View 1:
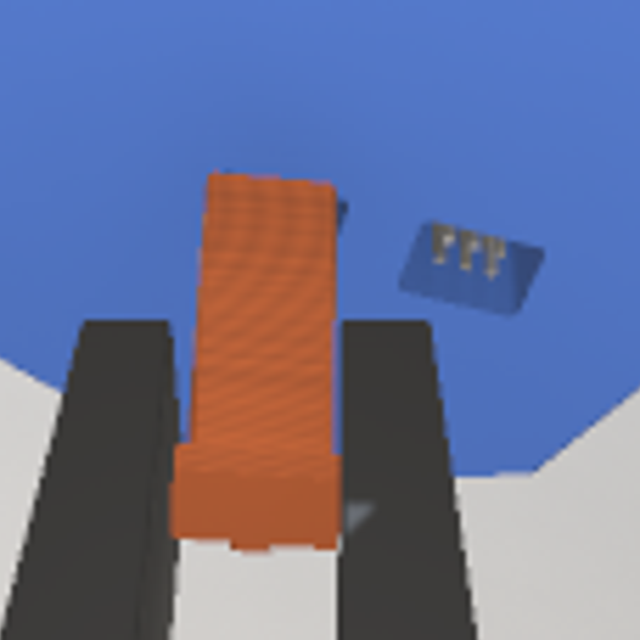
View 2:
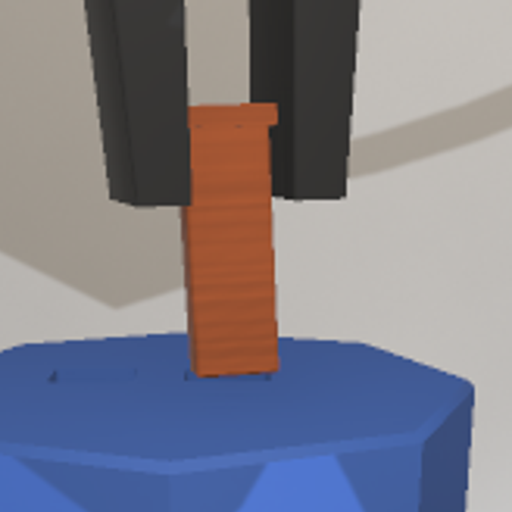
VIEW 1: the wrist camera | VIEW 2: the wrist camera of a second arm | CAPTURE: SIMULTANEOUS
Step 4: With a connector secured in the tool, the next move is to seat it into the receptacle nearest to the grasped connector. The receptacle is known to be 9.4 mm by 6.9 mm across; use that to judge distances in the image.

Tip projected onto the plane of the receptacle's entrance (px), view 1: (268, 203)
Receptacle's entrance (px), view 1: (274, 222)
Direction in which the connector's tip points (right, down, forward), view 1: [-0.01, -0.74, 0.67]
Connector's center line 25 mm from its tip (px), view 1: (257, 487)
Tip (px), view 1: (268, 208)
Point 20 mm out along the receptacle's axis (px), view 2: (225, 183)
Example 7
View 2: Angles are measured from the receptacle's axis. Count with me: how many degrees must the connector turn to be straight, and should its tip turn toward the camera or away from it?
5.2 degrees, away from the camera.
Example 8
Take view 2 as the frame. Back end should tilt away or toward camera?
toward
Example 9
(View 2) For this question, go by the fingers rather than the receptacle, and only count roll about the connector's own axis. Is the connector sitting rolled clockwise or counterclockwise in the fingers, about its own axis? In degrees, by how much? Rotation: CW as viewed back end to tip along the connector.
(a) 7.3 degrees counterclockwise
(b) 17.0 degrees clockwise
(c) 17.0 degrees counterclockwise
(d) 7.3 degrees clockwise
d
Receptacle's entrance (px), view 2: (226, 374)
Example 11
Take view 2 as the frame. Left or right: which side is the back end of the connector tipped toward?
Left
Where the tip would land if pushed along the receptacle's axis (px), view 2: (234, 377)
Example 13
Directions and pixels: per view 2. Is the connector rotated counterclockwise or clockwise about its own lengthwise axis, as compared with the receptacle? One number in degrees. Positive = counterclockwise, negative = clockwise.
9.3
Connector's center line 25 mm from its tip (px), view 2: (220, 127)
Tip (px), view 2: (234, 372)
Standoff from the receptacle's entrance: 1 mm
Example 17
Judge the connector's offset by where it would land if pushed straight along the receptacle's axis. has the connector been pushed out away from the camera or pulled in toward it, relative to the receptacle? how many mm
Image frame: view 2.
pulled in toward the camera, 2 mm
